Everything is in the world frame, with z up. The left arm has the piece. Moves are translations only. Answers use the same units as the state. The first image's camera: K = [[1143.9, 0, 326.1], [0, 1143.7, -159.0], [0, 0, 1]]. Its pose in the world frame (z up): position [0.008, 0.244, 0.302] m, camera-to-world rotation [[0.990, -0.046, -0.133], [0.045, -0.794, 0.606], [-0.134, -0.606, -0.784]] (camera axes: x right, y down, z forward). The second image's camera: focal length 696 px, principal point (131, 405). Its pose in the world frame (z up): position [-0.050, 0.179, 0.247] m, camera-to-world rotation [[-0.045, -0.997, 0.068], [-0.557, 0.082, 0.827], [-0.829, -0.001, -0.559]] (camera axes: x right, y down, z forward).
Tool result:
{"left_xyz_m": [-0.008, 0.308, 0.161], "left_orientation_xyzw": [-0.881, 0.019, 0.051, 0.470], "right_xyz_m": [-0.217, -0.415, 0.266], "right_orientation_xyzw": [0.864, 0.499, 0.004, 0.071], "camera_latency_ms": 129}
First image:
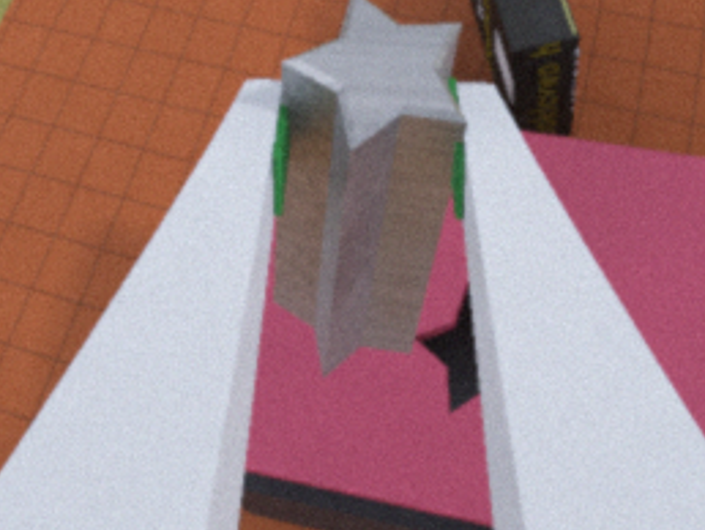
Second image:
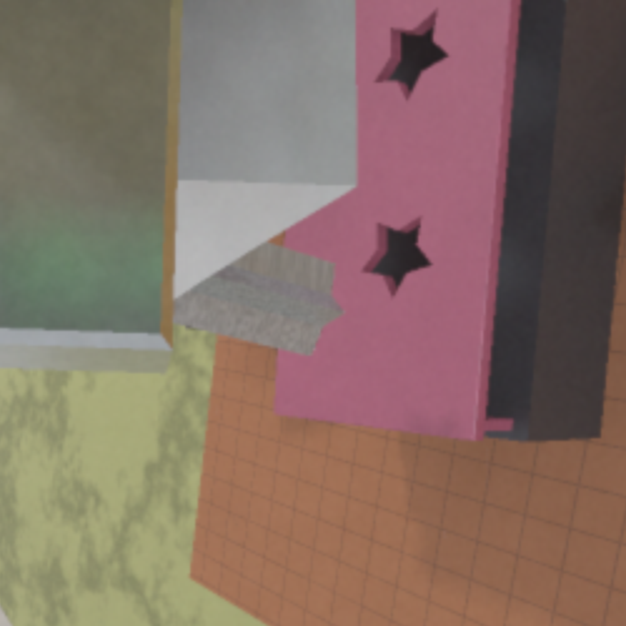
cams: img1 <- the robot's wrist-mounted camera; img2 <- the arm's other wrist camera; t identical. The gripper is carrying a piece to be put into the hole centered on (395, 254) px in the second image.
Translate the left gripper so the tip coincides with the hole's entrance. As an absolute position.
[0.012, 0.312, 0.121]

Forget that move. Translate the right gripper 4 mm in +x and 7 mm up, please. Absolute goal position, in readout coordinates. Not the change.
[-0.213, -0.415, 0.273]
